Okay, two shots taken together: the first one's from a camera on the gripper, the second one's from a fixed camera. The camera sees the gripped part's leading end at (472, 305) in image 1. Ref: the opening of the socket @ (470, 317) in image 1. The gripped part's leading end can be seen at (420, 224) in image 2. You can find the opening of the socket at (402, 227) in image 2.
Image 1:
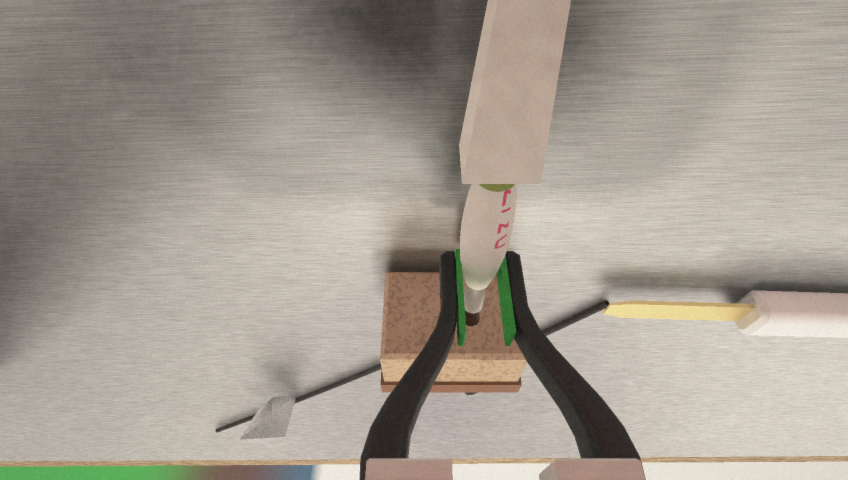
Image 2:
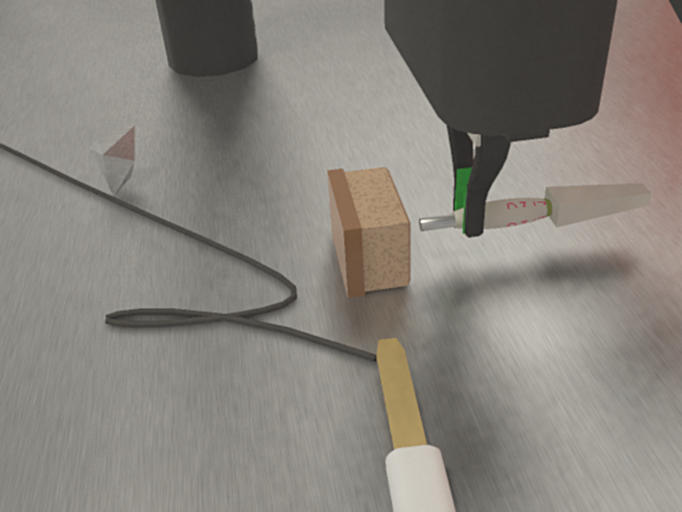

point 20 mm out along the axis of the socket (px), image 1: (476, 285)
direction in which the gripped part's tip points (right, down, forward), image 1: [0.00, 0.60, 0.80]
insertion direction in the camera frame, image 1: [0.00, 0.60, 0.80]
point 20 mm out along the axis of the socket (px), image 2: (446, 221)
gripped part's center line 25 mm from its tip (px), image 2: (474, 217)
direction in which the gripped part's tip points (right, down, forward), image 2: [-0.99, 0.14, -0.09]
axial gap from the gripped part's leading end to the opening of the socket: 8.1 mm
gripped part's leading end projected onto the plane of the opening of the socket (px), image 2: (402, 227)
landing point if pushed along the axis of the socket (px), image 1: (470, 317)
